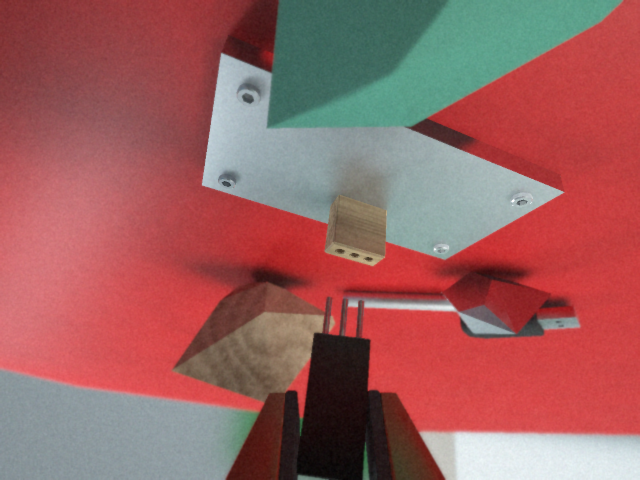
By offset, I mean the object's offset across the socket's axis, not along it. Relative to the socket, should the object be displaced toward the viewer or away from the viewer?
Toward the viewer
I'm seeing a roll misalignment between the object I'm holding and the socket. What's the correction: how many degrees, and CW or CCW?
22° CW
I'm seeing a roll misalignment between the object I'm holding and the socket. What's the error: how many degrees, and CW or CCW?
22° CCW
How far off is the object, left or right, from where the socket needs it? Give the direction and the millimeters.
1.1 mm left
